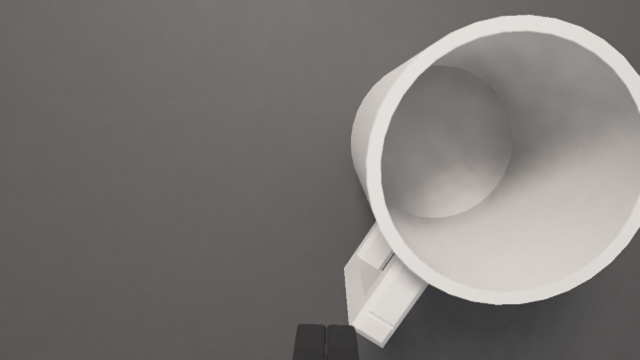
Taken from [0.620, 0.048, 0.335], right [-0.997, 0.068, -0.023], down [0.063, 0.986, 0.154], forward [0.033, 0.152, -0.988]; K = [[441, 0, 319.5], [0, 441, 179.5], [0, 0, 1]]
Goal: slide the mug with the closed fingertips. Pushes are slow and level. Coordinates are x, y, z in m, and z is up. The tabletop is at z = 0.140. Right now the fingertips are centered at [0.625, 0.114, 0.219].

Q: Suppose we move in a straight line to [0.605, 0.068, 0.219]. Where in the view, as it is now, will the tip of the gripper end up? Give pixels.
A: [389, 182]

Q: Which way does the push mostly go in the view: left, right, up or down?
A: up

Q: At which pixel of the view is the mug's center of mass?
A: [447, 164]

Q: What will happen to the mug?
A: It slides, and turns clockwise by about 25° (seen from above).

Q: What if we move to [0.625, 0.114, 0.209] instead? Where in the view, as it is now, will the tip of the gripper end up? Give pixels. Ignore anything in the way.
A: [326, 328]

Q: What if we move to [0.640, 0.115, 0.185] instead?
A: [285, 302]

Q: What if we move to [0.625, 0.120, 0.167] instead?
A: [328, 291]

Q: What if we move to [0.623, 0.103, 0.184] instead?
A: [331, 267]
